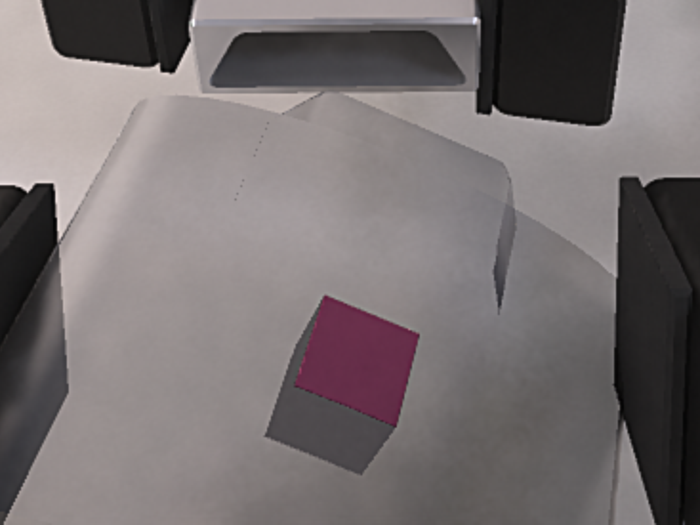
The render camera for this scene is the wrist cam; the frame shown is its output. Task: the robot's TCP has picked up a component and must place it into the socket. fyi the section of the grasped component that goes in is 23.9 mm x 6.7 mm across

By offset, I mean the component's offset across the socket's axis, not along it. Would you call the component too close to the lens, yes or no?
No

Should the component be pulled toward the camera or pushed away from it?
pulled

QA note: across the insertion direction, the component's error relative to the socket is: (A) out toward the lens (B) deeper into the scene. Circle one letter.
B

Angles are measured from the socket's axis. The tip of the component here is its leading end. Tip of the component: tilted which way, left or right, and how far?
12.7° to the right

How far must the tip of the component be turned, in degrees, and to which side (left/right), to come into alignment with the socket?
12.7 degrees, left

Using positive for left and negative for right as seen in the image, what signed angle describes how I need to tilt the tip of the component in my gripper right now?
12.7°

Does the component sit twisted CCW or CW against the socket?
It sits twisted 20.7° CW.

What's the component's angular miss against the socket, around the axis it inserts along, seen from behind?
20.7 degrees clockwise

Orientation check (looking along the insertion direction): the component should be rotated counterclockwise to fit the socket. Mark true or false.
True

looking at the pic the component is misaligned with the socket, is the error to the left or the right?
to the right

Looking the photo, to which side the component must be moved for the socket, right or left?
Left
